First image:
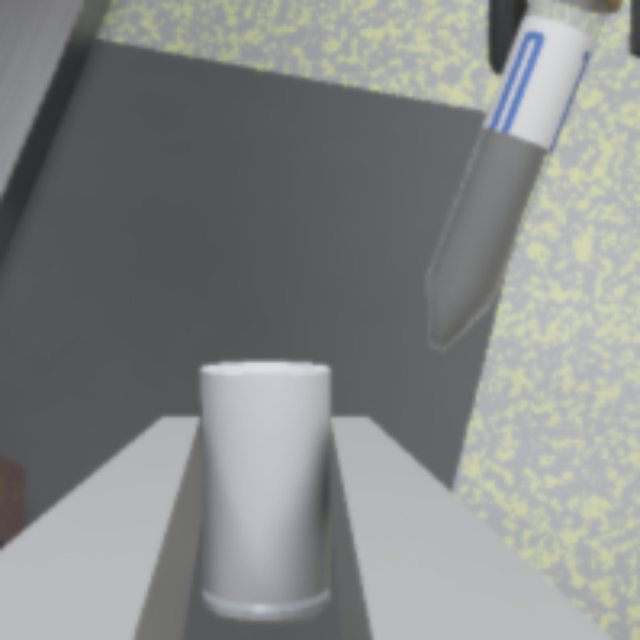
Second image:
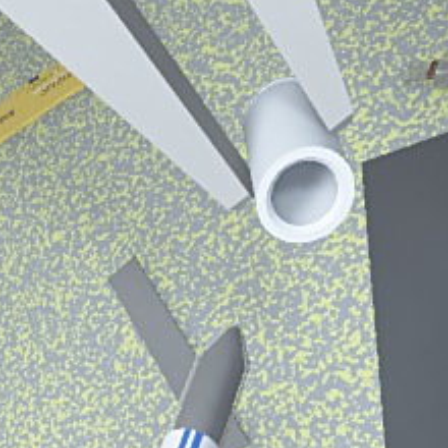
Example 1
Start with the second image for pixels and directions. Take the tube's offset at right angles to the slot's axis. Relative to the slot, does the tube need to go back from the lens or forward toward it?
Forward toward the lens, 24 mm.
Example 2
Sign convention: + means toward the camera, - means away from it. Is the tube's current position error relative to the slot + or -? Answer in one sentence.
The error is -.
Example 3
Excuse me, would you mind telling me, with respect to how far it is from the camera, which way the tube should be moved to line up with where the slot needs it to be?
Nearer the camera
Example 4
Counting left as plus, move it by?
-19 mm
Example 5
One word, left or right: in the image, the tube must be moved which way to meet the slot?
right
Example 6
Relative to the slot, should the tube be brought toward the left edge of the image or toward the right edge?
It should be brought toward the right edge.
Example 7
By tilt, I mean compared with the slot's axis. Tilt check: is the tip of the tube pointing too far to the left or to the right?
right
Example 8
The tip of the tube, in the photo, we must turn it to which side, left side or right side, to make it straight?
left
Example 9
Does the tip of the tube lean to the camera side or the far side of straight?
It leans to the camera side, by 4°.
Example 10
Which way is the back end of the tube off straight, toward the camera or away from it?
Away from the camera, by 4°.
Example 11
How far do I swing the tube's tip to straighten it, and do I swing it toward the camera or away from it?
4°, away from the camera
